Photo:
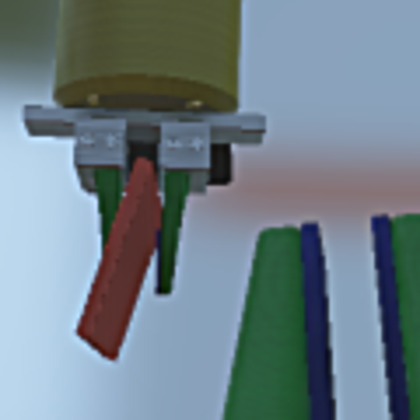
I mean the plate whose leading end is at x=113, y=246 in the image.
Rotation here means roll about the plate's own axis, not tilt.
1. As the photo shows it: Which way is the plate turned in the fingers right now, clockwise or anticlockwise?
clockwise
